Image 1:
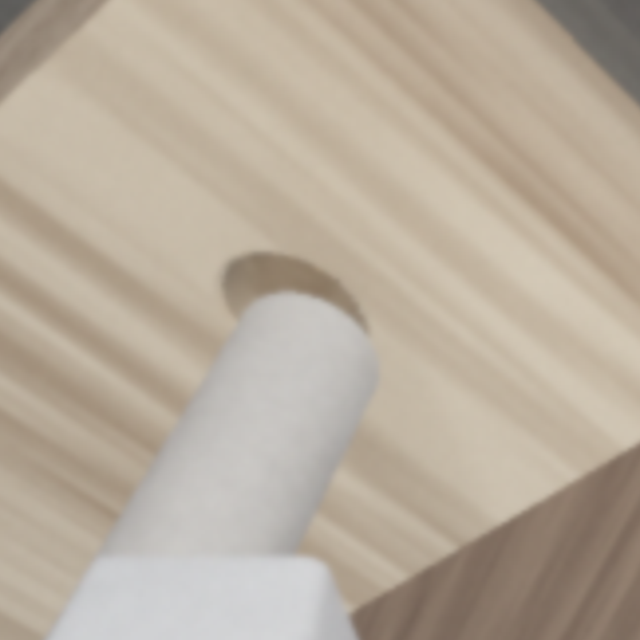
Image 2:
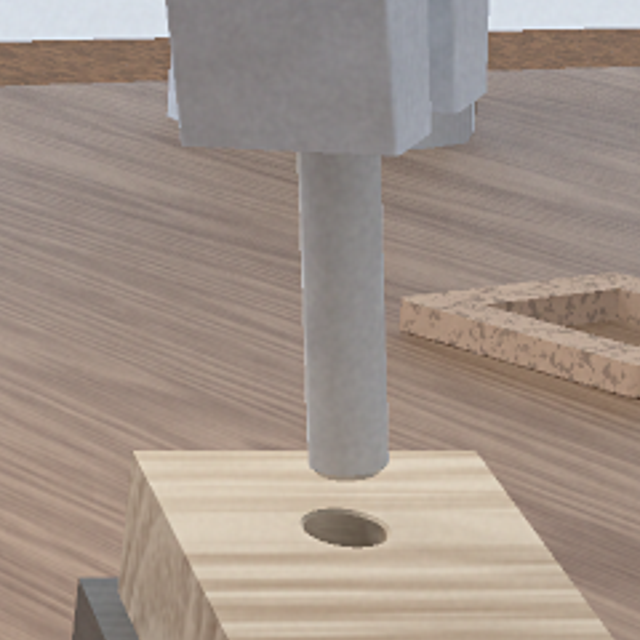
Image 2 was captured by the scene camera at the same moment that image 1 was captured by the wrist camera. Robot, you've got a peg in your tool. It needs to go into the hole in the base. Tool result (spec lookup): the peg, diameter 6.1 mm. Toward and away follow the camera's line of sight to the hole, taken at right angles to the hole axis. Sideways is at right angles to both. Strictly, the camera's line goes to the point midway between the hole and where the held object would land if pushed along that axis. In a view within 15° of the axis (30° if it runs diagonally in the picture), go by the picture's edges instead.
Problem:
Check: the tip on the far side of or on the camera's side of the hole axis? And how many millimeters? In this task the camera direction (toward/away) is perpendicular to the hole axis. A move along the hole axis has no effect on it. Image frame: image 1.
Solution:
Camera's side, 2.2 mm
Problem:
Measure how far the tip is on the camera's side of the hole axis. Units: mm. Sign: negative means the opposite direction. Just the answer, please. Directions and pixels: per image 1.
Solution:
2.2
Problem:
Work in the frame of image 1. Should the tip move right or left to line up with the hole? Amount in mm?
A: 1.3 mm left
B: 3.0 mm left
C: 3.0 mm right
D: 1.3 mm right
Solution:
A
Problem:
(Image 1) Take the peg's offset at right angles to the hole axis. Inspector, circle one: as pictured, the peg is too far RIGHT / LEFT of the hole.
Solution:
Right
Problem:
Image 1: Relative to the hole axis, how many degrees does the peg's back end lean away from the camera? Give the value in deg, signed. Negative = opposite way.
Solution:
-9
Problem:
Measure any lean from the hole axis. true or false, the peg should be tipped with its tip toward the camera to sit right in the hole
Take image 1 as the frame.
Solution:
true
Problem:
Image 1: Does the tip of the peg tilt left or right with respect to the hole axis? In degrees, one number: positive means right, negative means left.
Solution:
4
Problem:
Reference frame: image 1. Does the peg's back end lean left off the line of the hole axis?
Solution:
Yes
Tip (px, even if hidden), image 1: [313, 346]
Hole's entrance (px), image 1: [292, 312]
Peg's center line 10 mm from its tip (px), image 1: [246, 470]
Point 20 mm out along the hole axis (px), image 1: [166, 629]
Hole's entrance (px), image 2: [345, 527]
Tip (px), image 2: [348, 471]
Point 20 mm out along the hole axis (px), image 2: [378, 278]
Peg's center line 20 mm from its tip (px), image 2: [340, 212]
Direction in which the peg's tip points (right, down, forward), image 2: [0.04, 0.95, 0.31]
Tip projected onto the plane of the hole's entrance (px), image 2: [343, 513]
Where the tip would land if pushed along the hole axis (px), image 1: [333, 296]
